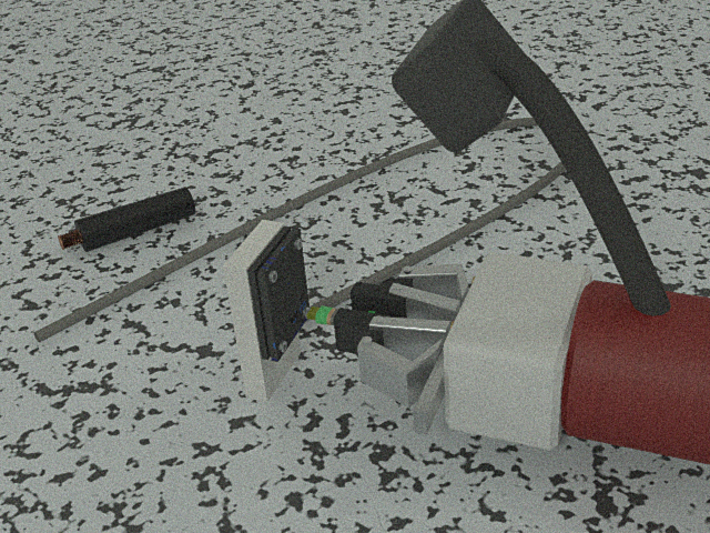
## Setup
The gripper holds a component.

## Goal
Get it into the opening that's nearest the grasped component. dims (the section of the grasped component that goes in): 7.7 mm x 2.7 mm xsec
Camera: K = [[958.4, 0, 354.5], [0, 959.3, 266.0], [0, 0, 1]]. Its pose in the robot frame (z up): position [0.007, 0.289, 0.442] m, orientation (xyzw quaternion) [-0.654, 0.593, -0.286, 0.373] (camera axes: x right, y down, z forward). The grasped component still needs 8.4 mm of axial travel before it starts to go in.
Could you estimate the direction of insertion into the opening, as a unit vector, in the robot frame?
[0.24, 0.97, 0.00]
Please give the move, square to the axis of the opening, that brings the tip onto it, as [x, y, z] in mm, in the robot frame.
[-0.4, 0.1, -4.0]
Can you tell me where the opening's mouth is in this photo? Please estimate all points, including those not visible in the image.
(294, 317)
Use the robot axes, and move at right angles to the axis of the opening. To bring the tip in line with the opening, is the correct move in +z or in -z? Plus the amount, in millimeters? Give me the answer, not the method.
-z, 4.0 mm
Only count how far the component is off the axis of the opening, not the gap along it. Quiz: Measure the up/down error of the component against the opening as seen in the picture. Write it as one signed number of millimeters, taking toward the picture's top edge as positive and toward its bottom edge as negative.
+3.4 mm
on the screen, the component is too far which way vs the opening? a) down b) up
b
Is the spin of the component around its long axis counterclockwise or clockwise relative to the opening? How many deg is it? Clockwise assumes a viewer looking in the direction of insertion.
Unclear from this view: somewhere between 22° clockwise and 10° counterclockwise. A closer look or another angle would help.
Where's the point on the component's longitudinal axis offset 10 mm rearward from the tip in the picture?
(328, 316)
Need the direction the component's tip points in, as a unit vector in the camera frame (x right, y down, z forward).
[-0.93, -0.13, 0.33]
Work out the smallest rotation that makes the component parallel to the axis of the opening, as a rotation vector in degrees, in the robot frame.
[1, 0, -1]
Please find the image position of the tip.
(309, 312)
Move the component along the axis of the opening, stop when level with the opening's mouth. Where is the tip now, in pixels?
(293, 310)
